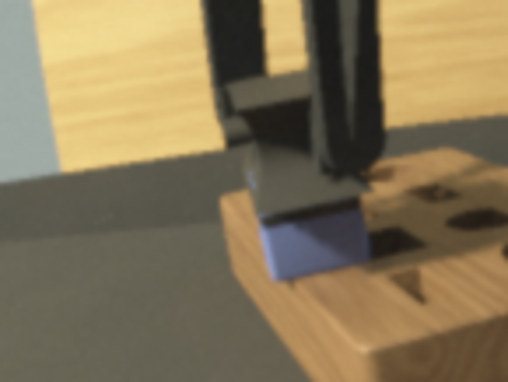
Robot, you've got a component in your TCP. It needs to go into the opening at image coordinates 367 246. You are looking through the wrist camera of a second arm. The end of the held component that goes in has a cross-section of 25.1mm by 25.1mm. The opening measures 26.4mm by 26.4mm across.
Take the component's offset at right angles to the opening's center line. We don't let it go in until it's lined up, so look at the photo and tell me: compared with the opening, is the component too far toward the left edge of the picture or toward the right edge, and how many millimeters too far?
Toward the left edge, 13 mm
